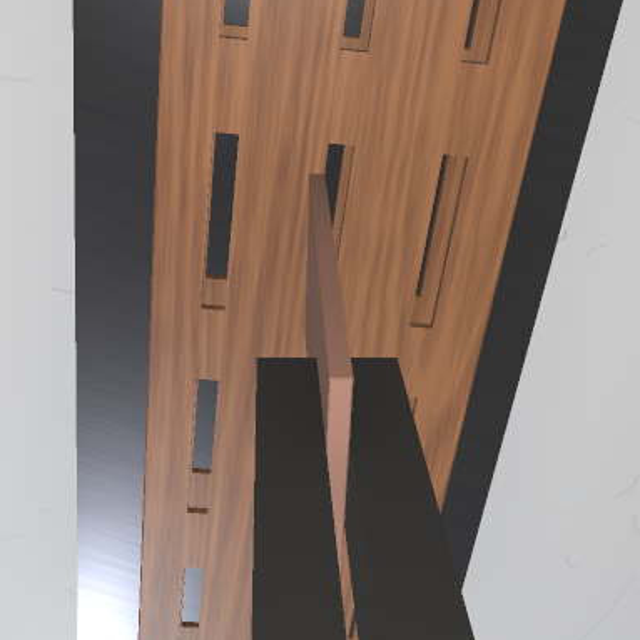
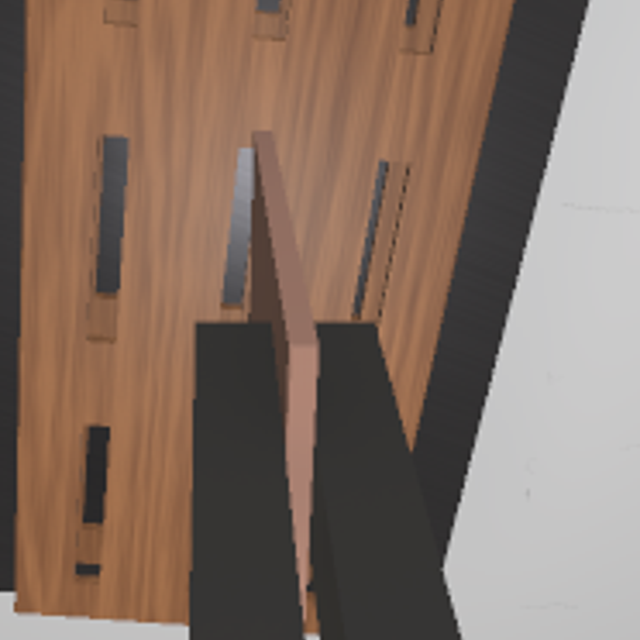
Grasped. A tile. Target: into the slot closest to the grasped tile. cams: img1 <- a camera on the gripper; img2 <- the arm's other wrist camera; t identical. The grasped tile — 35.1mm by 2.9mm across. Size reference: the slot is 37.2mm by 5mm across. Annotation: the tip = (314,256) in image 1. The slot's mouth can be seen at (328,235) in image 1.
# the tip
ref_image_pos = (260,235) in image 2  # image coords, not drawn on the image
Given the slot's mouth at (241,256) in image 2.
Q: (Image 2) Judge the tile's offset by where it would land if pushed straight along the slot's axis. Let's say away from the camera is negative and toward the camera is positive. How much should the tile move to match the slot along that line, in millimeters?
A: -3.9 mm
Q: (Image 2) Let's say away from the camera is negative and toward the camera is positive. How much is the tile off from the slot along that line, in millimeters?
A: +3.9 mm
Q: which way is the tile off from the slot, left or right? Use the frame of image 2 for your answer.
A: right
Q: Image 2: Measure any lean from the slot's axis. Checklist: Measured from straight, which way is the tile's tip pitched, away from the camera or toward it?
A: The tip is pitched 3° away from the camera.
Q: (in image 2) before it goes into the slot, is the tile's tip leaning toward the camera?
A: no
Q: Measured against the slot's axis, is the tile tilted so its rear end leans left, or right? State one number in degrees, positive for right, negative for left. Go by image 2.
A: 1
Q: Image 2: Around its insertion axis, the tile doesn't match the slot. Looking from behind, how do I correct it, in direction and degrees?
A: Clockwise by 6°
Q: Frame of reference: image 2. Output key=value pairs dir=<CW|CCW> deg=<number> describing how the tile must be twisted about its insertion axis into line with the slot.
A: dir=CW deg=6
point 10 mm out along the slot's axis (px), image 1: (332,254)
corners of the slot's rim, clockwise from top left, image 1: (328,143), (354,145), (329,319), (305,317)
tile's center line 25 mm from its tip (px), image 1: (319,316)
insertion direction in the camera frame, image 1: [0.00, -0.48, 0.88]
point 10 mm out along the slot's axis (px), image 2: (243,283)
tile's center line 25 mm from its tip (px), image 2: (269,300)
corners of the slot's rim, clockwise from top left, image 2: (239,147), (271,150), (244,354), (215,352)
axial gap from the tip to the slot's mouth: 1.0 mm
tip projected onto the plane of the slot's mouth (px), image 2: (260,232)
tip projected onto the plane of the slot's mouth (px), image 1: (314,255)
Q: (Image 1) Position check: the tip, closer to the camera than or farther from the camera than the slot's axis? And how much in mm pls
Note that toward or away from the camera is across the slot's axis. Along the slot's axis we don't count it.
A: 3.6 mm farther
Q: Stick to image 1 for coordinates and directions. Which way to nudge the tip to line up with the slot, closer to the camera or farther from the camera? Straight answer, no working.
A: closer
